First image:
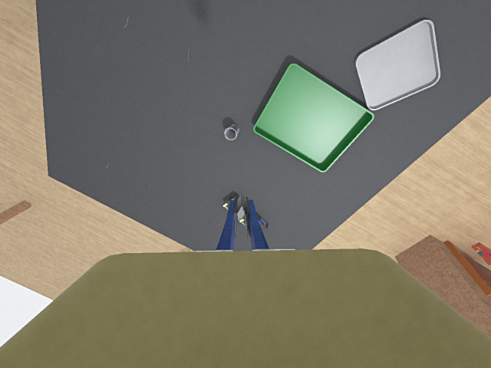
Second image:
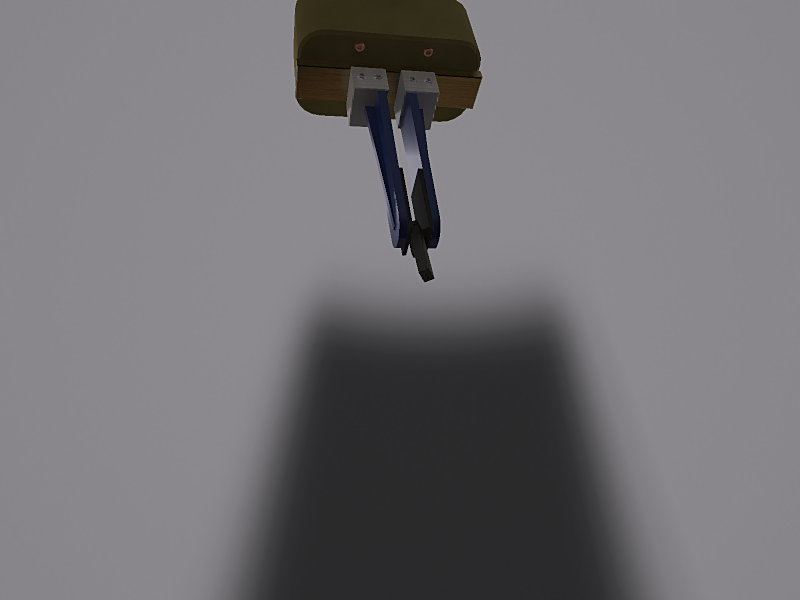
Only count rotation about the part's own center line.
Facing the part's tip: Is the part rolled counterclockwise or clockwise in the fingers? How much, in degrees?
counterclockwise, 31.1°

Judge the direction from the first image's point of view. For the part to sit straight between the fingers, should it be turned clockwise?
no
